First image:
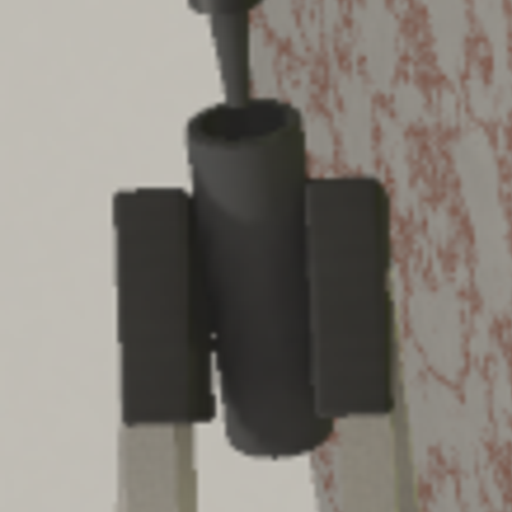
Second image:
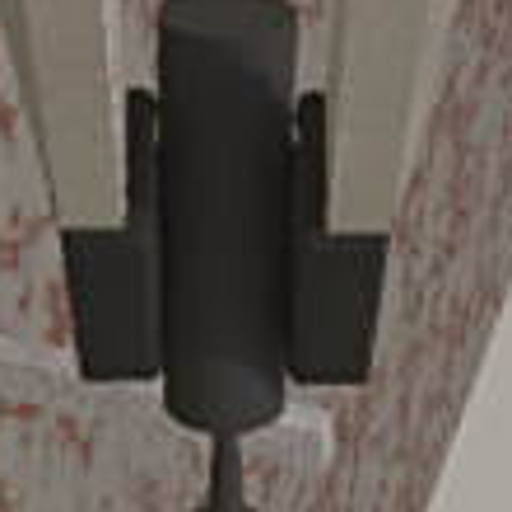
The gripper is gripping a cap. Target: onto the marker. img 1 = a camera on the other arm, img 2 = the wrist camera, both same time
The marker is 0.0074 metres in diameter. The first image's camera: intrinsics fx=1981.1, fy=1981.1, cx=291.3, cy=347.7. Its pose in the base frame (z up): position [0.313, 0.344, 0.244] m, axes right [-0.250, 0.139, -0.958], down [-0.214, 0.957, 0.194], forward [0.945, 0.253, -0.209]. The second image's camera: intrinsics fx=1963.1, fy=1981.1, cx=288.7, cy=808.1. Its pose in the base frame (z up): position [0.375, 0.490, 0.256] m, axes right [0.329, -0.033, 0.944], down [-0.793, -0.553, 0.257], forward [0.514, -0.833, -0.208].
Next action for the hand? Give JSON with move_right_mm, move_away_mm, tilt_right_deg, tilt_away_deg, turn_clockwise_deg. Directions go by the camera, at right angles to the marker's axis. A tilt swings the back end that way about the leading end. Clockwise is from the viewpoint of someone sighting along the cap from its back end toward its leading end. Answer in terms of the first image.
{"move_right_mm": -0.2, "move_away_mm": -0.2, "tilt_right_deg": 0, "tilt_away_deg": 0, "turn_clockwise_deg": 0}
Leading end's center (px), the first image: [243, 120]
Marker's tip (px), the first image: [239, 103]
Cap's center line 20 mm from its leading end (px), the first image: [266, 313]
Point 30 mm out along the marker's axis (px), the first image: [273, 388]
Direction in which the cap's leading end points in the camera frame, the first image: [-0.10, -0.86, -0.50]
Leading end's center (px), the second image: [224, 405]
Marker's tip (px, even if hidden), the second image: [226, 425]
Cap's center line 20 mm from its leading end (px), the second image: [225, 179]
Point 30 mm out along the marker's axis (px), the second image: [228, 76]
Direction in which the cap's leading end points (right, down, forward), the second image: [-0.03, 0.75, 0.66]
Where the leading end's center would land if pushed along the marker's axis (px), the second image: [224, 423]
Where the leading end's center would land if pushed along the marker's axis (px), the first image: [241, 102]
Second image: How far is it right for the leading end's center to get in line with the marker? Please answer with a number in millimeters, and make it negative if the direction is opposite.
0.2
